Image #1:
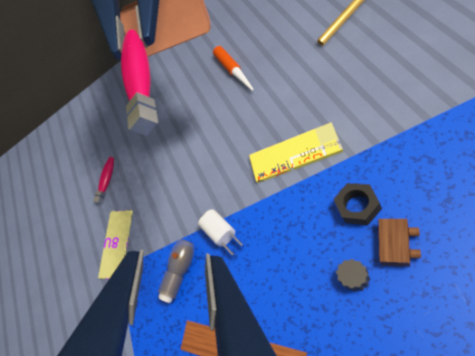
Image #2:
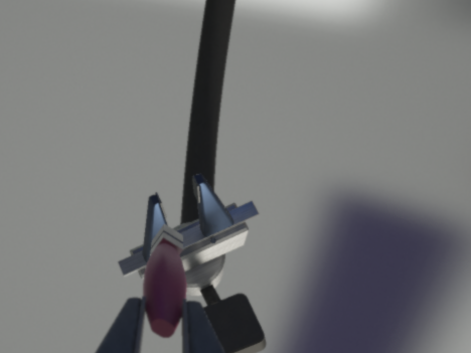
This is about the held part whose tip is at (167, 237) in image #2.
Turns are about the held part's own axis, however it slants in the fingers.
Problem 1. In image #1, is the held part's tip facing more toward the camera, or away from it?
Toward

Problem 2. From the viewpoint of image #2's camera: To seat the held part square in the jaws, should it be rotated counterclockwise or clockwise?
Counterclockwise
